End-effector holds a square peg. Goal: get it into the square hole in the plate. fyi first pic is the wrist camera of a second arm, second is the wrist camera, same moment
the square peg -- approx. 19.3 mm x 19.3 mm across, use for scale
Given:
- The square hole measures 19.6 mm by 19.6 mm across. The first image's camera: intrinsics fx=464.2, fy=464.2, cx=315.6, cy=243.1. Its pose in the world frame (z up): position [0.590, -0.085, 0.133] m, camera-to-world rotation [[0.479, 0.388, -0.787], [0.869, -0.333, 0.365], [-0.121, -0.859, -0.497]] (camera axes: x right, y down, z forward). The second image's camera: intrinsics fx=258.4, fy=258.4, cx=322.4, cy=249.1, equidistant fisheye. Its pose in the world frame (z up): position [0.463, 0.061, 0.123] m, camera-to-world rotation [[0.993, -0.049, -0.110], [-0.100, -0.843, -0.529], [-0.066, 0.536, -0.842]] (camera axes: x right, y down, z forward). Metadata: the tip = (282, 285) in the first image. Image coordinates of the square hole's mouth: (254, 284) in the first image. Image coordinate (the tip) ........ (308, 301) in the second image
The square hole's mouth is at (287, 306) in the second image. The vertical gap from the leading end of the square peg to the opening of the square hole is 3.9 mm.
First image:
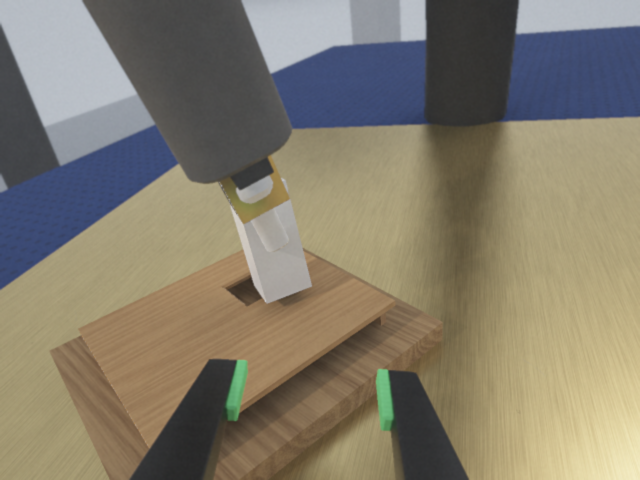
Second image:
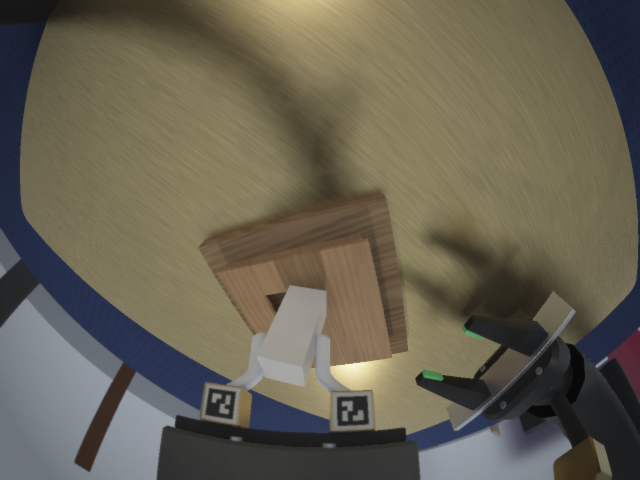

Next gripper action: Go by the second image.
Swing the square peg's back end 8° right and 4° closer to the camera, pivoting on its tip. Roll it 16° counterclockwise, as seen from its back end. Move the square peg 10.9 mm left and 11.3 mm farther from the camera. Then slide it straight in.

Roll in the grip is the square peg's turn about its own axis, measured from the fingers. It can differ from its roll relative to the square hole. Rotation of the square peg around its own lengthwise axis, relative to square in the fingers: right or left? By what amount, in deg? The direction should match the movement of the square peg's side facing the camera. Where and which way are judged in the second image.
0°

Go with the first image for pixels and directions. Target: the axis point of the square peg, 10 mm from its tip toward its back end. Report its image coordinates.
(276, 264)

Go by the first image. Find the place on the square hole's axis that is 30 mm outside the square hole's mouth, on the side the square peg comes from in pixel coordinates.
(240, 223)

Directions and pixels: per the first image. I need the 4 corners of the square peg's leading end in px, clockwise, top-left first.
(254, 285), (296, 270), (312, 286), (266, 303)

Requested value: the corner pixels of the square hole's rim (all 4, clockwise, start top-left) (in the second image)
(265, 296), (297, 291), (308, 315), (278, 319)

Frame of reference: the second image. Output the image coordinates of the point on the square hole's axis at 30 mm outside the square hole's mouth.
(277, 348)

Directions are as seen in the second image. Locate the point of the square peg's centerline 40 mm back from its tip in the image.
(285, 364)

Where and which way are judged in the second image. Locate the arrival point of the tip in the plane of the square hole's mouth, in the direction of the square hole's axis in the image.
(309, 296)

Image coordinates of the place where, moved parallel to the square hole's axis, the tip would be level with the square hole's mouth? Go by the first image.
(283, 293)

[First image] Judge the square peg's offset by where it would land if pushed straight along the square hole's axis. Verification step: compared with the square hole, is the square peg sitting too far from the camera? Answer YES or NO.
NO

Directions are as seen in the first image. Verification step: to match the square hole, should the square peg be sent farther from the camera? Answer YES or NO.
YES
